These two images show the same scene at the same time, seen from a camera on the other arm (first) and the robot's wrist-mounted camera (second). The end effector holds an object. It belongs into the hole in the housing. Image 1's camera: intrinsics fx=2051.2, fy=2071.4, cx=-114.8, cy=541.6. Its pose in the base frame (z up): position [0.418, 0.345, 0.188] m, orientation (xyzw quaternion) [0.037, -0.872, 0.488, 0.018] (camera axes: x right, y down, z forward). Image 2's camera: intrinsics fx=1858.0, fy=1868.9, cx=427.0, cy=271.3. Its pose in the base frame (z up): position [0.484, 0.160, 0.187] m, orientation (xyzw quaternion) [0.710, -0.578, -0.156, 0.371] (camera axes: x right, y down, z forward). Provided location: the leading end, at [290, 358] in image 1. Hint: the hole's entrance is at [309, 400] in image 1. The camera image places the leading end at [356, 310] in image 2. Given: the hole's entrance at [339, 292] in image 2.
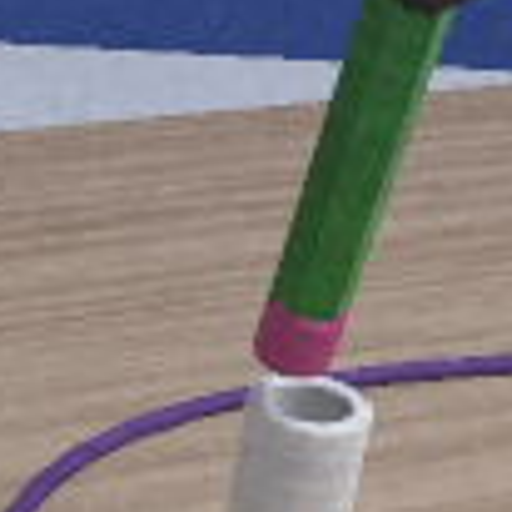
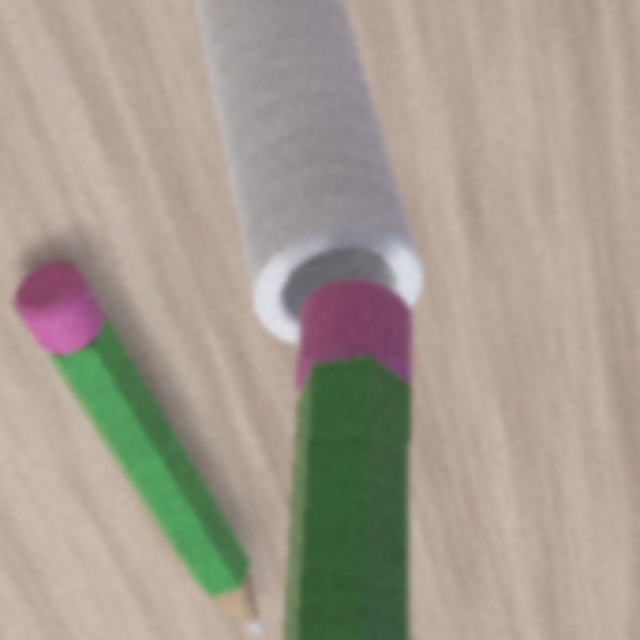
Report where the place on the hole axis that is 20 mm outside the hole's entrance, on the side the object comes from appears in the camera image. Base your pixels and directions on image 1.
[338, 257]

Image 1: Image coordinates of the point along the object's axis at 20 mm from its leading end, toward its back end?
[333, 228]

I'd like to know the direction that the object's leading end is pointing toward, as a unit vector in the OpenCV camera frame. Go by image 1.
[-0.13, 0.72, 0.68]

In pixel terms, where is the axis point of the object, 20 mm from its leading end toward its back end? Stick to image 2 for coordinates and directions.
[350, 489]

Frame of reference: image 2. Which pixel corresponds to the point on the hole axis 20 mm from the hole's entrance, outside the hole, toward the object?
[380, 456]

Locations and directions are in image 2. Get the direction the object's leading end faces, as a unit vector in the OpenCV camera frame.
[0.00, -0.73, 0.68]

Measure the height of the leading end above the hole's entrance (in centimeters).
0.6

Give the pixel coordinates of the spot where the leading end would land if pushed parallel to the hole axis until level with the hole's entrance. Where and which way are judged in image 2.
[345, 264]

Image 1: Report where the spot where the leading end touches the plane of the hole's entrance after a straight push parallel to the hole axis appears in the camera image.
[282, 400]

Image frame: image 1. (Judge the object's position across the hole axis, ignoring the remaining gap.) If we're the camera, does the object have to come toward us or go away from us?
away from us

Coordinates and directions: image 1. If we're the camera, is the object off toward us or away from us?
toward us

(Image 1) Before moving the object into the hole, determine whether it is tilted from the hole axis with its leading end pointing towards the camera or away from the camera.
away

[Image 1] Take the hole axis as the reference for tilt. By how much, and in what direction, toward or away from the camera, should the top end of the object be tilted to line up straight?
10.2° away from the camera
